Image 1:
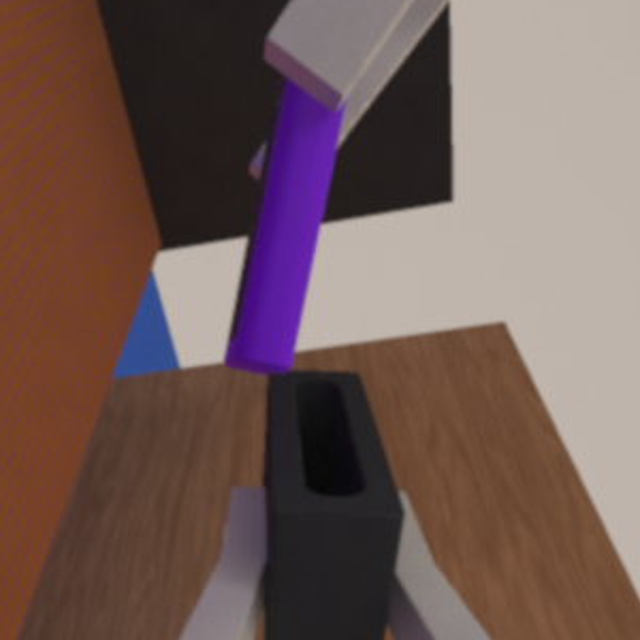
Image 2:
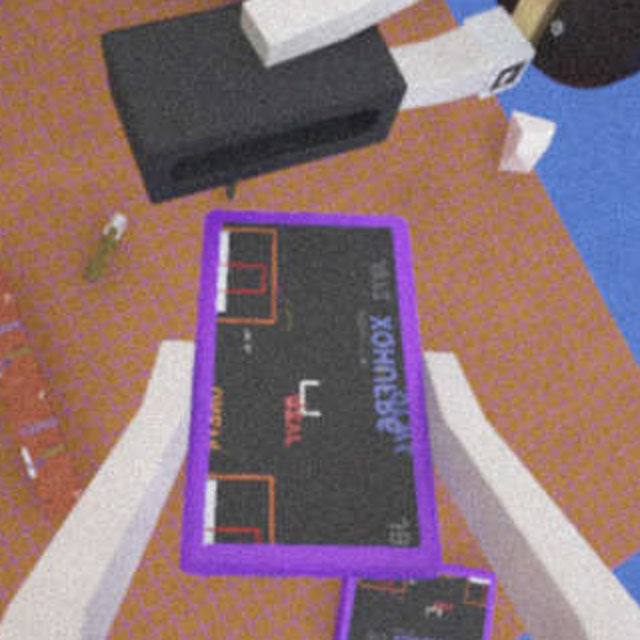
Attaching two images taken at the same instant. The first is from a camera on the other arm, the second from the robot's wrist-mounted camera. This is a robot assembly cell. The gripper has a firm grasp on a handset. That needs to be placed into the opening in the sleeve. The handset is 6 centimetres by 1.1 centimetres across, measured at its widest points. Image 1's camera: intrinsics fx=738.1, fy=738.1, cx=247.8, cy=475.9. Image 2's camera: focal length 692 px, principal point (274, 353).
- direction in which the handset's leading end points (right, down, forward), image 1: [-0.20, 0.97, 0.12]
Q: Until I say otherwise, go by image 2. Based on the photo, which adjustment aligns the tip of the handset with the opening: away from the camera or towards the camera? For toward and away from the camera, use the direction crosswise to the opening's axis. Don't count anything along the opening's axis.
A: towards
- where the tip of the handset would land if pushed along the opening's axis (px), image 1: (248, 434)
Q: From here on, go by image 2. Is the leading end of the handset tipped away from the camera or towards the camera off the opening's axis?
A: away
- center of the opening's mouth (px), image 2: (277, 147)
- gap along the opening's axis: 15.8 mm
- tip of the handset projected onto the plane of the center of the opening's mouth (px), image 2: (286, 178)
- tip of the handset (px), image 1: (251, 369)
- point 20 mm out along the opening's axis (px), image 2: (304, 207)
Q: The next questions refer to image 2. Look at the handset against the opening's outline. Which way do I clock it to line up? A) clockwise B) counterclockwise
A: A
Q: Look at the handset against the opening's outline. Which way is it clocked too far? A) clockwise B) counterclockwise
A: B
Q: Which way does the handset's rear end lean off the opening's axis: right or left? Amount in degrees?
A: left, 18°
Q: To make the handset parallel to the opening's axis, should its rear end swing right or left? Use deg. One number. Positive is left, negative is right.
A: -18
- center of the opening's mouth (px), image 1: (324, 428)
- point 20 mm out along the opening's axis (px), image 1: (332, 346)
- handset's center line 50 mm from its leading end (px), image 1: (298, 133)
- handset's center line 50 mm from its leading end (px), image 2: (308, 373)
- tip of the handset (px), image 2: (305, 222)
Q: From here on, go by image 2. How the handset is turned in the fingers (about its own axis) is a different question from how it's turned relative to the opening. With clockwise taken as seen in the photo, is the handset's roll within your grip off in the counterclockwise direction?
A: Yes
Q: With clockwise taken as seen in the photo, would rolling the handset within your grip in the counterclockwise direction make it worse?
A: Yes
